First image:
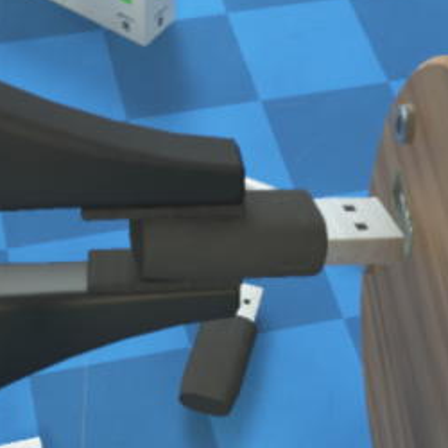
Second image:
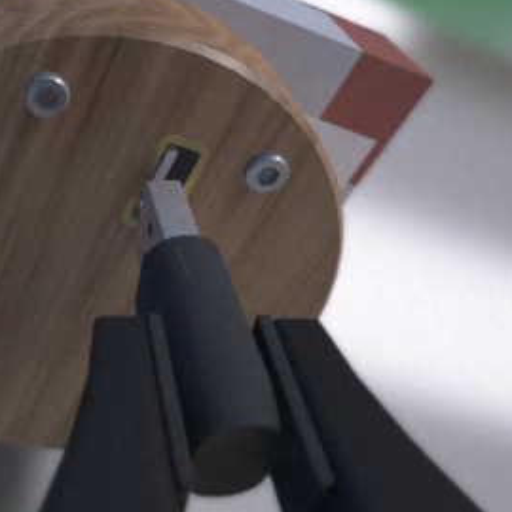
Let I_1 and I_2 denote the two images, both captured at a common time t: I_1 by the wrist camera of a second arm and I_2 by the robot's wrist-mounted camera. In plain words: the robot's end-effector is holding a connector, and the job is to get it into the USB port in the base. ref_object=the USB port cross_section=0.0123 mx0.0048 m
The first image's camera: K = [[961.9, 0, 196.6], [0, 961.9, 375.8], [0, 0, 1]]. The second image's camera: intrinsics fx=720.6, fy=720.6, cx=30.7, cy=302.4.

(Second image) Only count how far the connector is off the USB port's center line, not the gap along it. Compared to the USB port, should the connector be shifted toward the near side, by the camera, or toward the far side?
Toward the near side, 2.4 mm.

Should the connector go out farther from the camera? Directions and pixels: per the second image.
No

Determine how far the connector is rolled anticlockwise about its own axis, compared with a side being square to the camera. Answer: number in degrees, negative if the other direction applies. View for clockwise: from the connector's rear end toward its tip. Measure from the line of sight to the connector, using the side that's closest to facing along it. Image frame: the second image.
-21

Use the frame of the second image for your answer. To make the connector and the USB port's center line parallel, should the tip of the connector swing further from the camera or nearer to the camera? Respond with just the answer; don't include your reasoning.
further

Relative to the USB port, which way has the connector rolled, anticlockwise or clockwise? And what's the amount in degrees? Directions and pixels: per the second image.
19° anticlockwise

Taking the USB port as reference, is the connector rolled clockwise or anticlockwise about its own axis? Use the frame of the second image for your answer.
anticlockwise
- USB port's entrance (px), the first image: (402, 213)
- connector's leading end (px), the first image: (388, 229)
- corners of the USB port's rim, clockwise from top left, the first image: (398, 171), (413, 234), (406, 255), (392, 193)
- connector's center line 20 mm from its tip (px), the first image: (258, 233)
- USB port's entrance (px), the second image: (164, 186)
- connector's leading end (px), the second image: (156, 215)
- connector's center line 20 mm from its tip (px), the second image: (190, 327)
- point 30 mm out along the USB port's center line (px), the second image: (204, 335)
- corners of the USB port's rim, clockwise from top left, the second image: (168, 141), (201, 153), (159, 228), (128, 218)
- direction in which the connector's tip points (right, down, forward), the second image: [-0.08, -0.72, 0.69]
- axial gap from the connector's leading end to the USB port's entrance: 2.7 mm
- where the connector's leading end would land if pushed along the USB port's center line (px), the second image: (153, 205)
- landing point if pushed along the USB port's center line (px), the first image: (406, 229)

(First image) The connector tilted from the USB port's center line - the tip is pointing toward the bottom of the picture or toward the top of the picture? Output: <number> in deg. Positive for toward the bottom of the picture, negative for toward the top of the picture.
+1

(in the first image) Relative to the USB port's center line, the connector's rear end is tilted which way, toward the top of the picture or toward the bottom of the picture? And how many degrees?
1° up
